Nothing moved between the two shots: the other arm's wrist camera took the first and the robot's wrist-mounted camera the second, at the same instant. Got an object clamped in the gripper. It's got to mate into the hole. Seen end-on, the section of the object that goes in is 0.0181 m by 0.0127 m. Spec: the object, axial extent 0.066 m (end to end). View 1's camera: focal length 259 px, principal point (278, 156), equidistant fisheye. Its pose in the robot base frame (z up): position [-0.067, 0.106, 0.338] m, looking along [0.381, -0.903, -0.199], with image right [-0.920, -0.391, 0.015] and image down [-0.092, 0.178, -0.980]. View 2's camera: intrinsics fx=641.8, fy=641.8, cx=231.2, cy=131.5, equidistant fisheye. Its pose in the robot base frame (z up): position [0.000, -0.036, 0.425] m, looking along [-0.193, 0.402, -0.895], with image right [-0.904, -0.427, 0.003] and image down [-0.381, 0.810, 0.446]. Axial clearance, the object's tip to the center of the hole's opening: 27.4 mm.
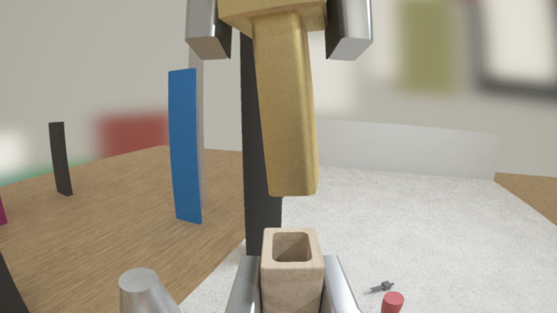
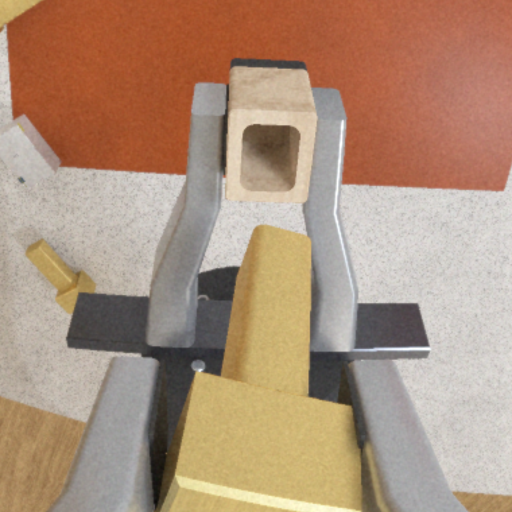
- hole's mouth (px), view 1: (291, 245)
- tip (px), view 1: (296, 184)
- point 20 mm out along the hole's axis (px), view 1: (292, 195)
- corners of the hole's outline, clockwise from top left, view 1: (272, 231), (307, 231), (313, 261), (271, 262)
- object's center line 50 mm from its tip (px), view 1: (279, 9)
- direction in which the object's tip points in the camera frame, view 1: [0.10, 0.97, 0.22]
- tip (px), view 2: (272, 261)
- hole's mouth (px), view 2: (269, 159)
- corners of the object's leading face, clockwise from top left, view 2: (256, 221), (314, 237), (288, 297), (234, 284)
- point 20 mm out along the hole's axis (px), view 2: (272, 208)
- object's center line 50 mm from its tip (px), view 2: (253, 455)
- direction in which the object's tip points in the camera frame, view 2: [0.11, -0.46, 0.88]
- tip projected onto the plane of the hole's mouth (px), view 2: (268, 188)
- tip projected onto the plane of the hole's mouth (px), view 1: (293, 260)

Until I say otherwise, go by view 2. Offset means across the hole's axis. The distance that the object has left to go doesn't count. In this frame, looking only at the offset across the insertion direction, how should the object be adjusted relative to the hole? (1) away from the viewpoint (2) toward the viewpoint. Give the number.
2

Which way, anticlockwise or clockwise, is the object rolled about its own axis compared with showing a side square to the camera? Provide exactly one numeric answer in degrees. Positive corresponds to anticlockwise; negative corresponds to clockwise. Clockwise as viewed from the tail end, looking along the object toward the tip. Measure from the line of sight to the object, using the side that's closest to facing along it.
-13

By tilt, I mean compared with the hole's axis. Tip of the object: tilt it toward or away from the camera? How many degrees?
Toward, 3°

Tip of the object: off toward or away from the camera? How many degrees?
Away, 3°

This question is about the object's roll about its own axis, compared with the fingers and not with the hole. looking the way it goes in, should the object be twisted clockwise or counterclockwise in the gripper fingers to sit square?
counterclockwise

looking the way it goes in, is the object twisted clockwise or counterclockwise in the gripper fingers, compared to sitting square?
clockwise

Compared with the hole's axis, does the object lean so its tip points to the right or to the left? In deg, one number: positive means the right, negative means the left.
+5

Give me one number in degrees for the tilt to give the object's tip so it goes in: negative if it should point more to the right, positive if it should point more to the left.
+5°

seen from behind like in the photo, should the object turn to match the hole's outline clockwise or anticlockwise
anticlockwise

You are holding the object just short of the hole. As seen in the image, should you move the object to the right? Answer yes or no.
Yes

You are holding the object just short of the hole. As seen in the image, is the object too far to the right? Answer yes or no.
No

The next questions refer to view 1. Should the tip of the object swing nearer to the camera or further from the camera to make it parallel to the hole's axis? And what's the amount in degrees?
further, 2°

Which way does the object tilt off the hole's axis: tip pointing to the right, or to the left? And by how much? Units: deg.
right, 6°

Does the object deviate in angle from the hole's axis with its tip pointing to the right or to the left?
right
